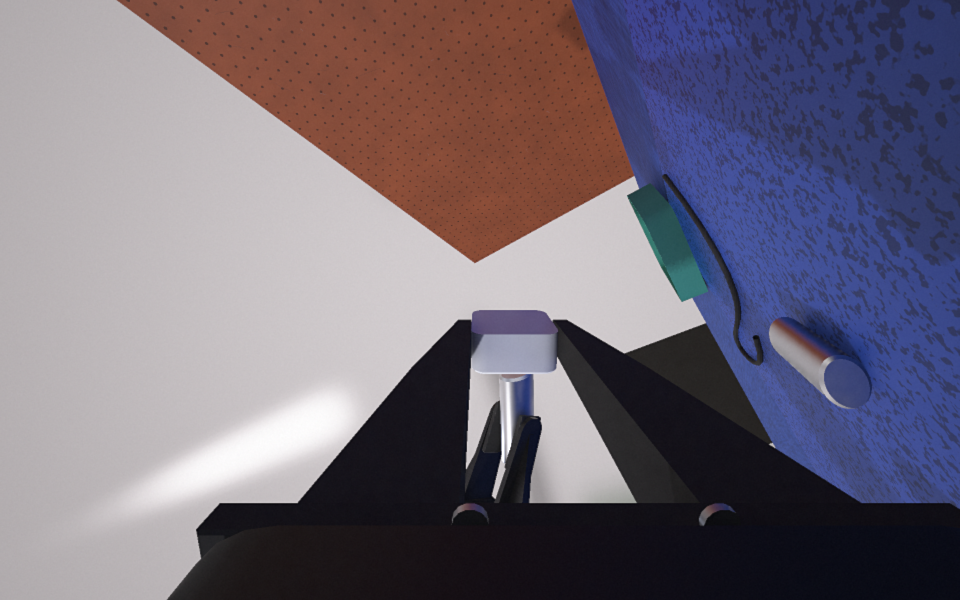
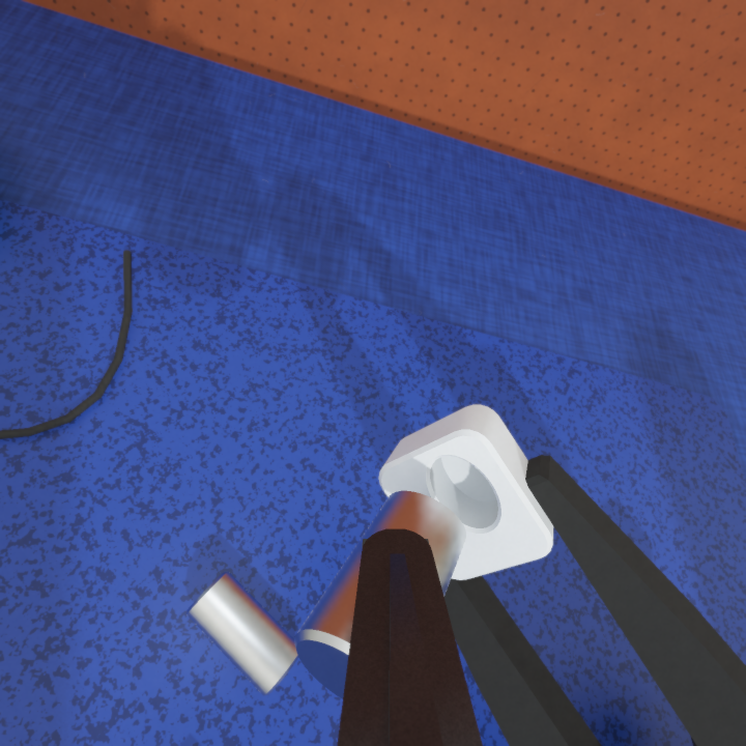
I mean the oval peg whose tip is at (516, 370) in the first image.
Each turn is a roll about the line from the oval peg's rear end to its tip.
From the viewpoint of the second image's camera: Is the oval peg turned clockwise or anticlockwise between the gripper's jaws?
clockwise
